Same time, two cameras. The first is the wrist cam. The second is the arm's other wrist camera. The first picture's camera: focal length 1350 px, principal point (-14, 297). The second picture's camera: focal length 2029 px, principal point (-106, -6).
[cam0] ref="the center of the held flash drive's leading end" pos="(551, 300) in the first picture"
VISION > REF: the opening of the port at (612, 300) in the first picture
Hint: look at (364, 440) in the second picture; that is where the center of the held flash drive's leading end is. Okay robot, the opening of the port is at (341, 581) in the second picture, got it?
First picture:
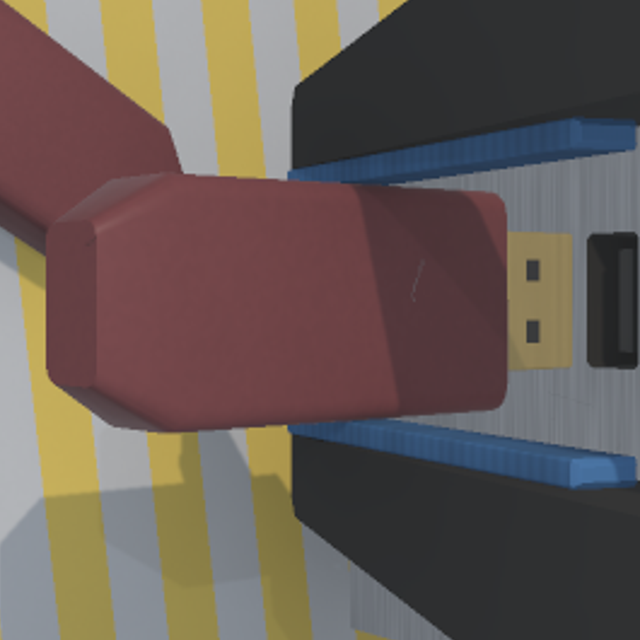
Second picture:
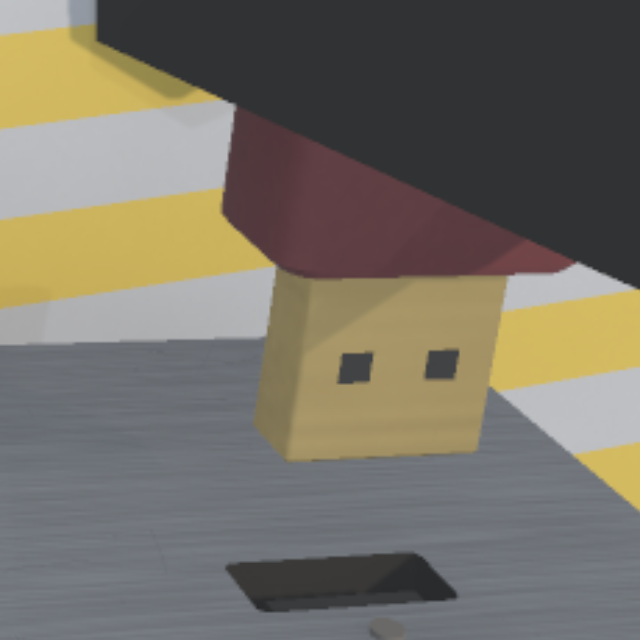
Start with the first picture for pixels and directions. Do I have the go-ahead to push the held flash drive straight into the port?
Yes. It's lined up and straight, so push it straight in.
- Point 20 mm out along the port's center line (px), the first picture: (469, 300)
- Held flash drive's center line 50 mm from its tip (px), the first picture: (105, 303)
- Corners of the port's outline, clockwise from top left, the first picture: (587, 233), (638, 231), (638, 370), (587, 367)
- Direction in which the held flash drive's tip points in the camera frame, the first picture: [0.85, 0.00, 0.52]
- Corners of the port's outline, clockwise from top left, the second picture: (221, 563), (417, 551), (462, 599), (259, 613)
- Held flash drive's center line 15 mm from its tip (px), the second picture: (404, 192)
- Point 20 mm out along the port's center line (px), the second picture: (393, 258)
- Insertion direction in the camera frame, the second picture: [-0.09, 0.96, 0.25]
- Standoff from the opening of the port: 8.9 mm
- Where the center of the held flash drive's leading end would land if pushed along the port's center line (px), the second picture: (341, 581)
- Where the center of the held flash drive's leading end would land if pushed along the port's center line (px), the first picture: (612, 300)
